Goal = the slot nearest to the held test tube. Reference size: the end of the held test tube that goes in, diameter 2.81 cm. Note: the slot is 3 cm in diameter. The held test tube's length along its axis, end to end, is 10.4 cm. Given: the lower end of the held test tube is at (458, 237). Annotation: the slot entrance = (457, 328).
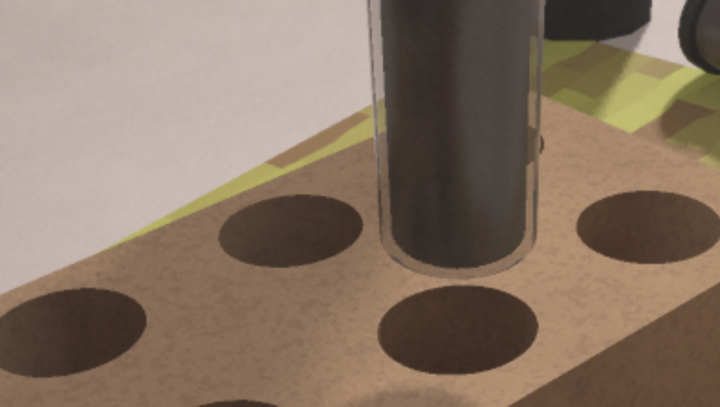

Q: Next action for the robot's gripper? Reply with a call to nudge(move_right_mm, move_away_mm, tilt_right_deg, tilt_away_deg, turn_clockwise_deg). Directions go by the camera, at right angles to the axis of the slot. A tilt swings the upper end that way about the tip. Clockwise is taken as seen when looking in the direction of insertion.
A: nudge(-1.2, -2.0, -2, 5, 0)

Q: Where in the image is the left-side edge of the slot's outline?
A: (377, 333)

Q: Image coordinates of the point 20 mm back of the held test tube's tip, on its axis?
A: (457, 139)

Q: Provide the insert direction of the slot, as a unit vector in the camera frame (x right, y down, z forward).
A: [0.03, 0.78, 0.62]

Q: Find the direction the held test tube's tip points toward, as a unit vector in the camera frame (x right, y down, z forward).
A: [-0.01, 0.73, 0.68]

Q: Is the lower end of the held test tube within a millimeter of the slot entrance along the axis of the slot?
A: no

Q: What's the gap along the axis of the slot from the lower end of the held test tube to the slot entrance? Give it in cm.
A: 1.81 cm

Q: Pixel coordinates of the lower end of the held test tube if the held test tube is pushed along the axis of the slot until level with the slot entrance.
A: (463, 321)
